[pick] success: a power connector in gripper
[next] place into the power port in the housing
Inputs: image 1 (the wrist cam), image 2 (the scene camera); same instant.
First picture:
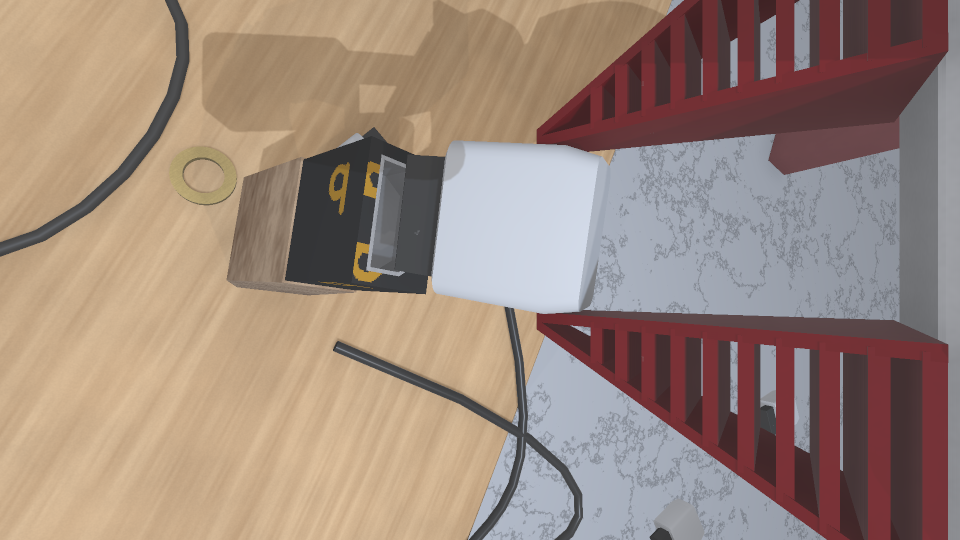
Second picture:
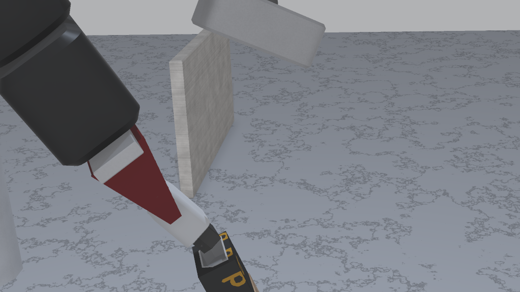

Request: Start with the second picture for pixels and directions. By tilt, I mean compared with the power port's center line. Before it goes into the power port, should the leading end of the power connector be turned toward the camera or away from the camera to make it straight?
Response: away
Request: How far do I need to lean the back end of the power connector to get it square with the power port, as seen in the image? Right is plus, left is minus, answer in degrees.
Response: 20°
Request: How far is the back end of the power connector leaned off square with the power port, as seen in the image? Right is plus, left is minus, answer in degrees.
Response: -20°
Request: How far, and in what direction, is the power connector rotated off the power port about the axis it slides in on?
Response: 9 degrees counterclockwise
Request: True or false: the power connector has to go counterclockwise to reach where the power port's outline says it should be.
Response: False.
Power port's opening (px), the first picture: (400, 219)
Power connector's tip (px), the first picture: (415, 215)
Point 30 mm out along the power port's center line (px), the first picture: (505, 206)
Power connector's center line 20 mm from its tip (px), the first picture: (505, 225)
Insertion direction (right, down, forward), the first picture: [-0.73, 0.00, 0.68]
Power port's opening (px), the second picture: (212, 253)
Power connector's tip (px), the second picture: (209, 240)
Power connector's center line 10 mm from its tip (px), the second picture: (195, 228)
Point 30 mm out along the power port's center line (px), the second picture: (186, 206)
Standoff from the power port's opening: 7.4 mm
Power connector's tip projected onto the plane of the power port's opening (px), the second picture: (215, 251)
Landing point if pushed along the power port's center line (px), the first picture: (393, 218)
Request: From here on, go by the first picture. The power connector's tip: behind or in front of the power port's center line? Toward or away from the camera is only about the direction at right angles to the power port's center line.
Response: In front
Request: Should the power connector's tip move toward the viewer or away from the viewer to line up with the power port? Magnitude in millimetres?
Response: 1.7 mm away
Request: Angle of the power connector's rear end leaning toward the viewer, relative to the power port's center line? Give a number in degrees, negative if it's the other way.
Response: -18
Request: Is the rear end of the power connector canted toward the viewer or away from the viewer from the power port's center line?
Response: Away
